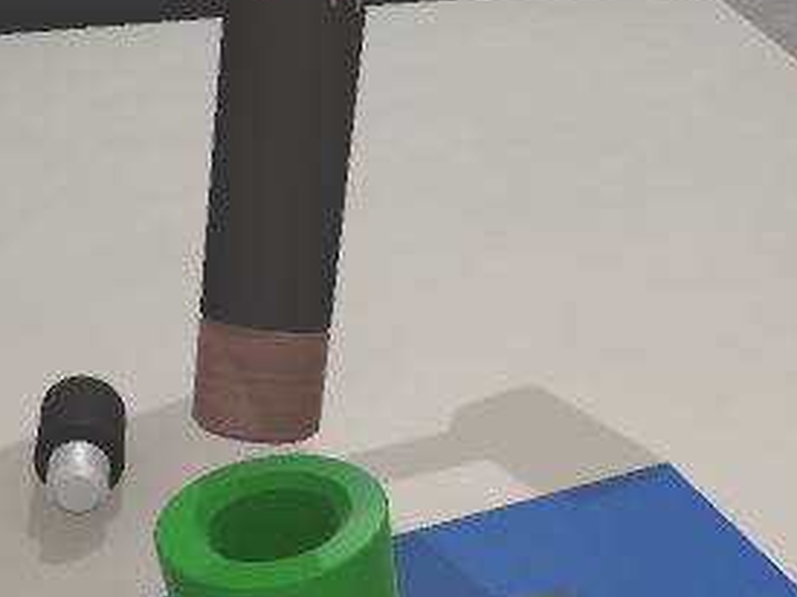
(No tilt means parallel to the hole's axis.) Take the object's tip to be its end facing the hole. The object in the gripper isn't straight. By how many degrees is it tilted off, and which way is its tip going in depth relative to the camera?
14°, tip toward the camera
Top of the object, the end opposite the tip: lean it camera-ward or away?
Camera-ward
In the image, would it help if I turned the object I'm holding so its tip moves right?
Yes
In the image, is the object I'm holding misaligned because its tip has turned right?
No
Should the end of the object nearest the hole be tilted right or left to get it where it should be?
right
